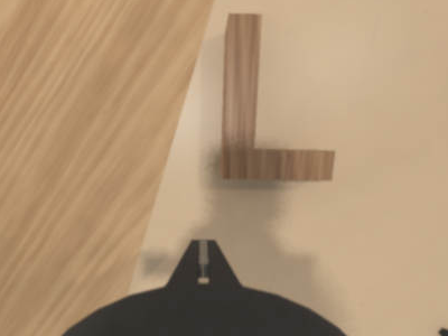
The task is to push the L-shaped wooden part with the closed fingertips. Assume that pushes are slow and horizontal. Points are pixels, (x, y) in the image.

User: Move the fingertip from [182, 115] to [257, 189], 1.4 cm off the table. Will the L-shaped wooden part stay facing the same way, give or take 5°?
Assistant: No
